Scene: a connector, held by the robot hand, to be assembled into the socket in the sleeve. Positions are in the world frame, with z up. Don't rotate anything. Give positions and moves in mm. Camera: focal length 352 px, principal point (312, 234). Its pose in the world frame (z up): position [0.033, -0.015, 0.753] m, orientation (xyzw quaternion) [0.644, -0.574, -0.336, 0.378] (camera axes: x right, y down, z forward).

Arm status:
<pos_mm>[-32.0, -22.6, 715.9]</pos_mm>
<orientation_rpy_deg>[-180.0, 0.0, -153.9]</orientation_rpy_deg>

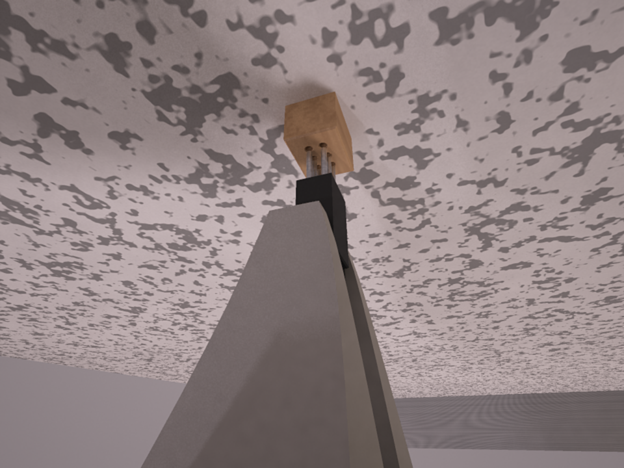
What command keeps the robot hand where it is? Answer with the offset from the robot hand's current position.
[0.0, 0.0, 0.0]

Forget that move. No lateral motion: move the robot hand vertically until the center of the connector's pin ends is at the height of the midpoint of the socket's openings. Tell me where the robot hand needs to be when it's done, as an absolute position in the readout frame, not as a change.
[-32.0, -22.6, 714.8]
